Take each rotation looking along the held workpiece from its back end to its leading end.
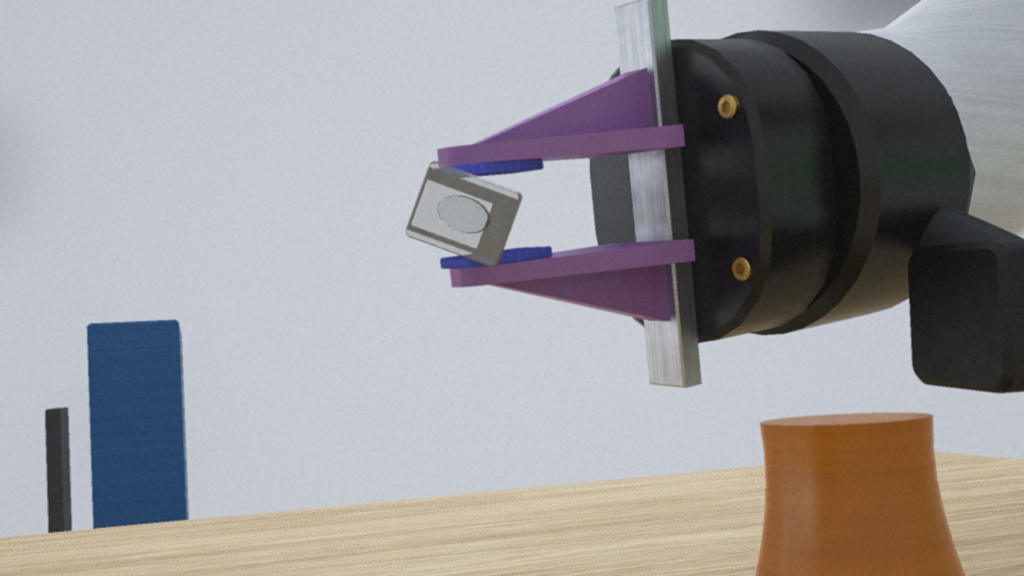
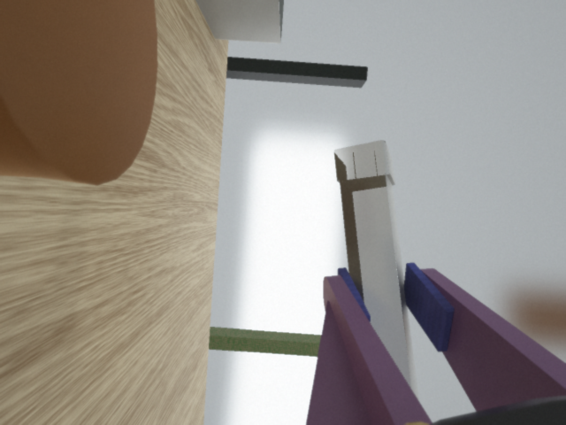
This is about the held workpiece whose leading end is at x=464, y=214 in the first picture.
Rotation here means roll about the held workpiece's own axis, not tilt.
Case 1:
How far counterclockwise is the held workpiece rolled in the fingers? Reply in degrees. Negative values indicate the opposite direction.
+26
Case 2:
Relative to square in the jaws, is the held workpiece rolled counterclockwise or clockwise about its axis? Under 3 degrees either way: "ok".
counterclockwise
